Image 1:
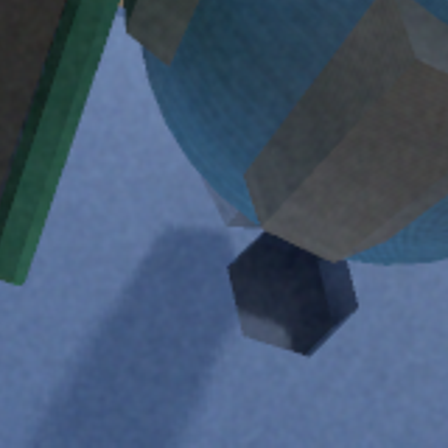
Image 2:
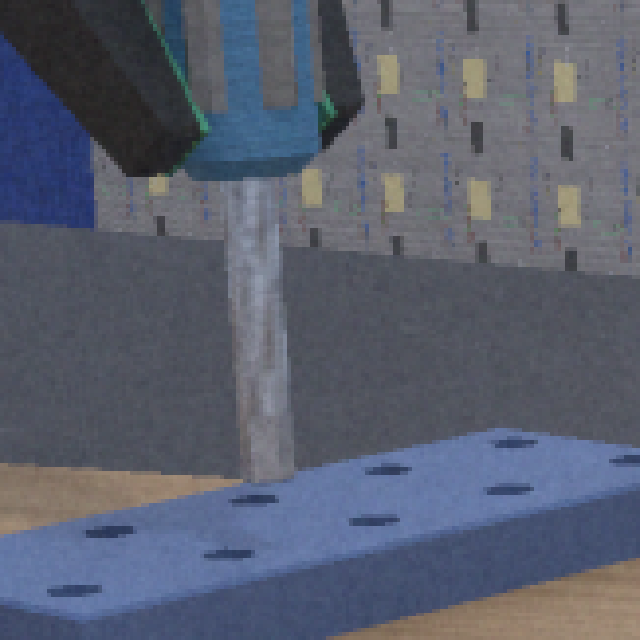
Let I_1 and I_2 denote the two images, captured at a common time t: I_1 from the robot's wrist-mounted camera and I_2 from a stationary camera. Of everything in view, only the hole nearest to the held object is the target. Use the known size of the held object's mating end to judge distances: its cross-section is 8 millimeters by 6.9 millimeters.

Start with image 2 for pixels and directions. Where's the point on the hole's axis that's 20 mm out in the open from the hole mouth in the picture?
[221, 421]
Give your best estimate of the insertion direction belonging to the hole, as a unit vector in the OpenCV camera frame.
[0.04, 0.97, 0.22]
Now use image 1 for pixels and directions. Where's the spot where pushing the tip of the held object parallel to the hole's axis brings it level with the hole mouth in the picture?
[236, 201]
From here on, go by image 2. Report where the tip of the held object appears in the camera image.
[269, 481]
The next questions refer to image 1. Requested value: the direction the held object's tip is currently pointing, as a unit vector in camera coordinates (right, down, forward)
[-0.17, 0.36, 0.92]
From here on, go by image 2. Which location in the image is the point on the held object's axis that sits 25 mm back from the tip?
[257, 312]
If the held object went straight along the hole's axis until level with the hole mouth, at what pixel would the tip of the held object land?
[273, 551]
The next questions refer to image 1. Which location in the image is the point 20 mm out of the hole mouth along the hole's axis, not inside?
[347, 236]
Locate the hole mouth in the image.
[293, 286]
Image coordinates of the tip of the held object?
[260, 171]
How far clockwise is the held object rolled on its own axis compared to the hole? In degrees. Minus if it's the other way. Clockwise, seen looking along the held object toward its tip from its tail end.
-15
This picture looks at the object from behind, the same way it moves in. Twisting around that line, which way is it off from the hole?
Counterclockwise.
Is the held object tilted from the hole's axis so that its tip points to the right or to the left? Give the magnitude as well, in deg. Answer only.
1° right
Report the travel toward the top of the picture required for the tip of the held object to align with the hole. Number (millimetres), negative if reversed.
-5.3
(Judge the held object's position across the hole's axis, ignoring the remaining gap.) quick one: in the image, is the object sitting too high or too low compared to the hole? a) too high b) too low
a
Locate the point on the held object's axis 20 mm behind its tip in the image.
[303, 115]
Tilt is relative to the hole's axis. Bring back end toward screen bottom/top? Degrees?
Toward screen top, 2°
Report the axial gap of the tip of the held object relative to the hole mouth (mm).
10.7
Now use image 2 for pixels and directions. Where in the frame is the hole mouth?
[229, 554]
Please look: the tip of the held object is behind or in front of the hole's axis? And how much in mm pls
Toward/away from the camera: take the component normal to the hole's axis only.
0.1 mm behind
